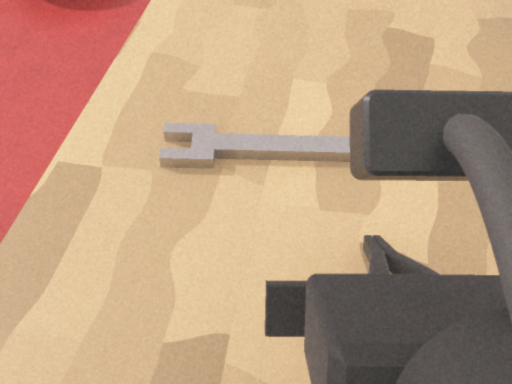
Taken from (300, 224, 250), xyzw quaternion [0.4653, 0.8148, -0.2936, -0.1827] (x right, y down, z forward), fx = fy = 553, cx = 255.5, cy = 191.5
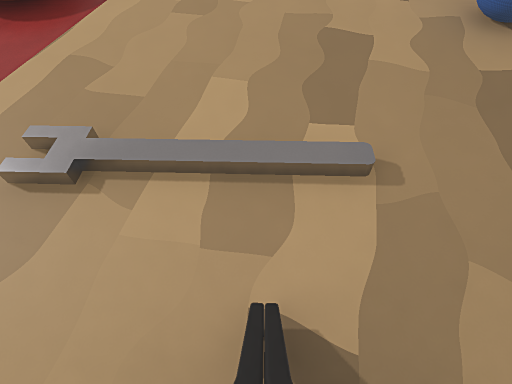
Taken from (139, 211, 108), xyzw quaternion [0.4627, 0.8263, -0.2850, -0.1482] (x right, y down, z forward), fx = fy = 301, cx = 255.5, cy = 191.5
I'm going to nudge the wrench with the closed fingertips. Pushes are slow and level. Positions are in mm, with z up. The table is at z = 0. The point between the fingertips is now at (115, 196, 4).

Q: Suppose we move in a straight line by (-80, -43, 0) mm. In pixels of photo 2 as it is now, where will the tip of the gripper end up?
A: (272, 131)

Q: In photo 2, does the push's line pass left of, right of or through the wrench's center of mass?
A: Right of it

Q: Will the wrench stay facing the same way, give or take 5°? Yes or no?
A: No

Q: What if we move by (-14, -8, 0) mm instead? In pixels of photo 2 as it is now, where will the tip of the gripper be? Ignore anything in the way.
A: (266, 268)

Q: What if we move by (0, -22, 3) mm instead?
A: (208, 277)
